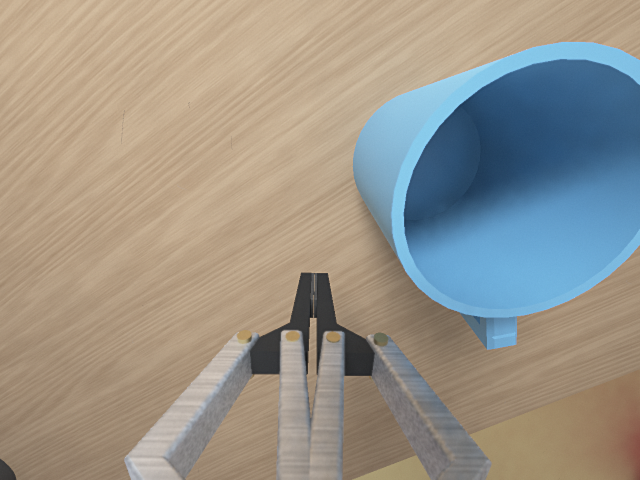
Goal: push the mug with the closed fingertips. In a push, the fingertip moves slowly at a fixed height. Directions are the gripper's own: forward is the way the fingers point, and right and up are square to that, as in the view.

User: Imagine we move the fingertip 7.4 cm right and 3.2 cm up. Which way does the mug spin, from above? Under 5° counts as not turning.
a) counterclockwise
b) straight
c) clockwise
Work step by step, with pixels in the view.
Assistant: The push goes from (314, 281) to (484, 222).
In the view, it goes mostly right.
The center of mass is at (447, 186). Projected to the push's height, it's at (464, 194).
The push's line passes below the center of mass.
Pushing right, below the center of mass, turns it counterclockwise.
Answer: a

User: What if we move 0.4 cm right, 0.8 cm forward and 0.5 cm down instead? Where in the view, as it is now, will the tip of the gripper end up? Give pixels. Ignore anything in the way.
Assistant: (322, 282)

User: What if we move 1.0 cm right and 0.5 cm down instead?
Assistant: (335, 290)

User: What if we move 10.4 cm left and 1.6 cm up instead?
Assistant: (83, 244)

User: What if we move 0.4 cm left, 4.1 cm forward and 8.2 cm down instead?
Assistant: (306, 351)
